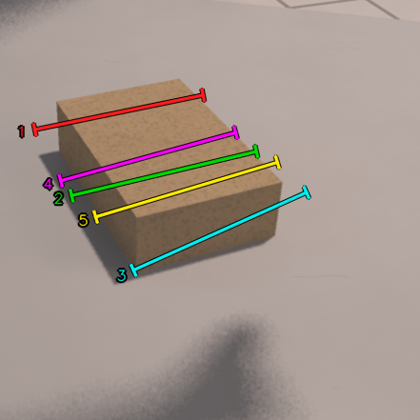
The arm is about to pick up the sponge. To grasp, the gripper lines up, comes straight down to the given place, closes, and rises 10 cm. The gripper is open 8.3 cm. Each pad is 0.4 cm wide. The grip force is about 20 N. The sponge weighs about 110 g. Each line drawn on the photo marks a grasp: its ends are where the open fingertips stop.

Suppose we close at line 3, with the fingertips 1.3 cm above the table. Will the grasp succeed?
No.
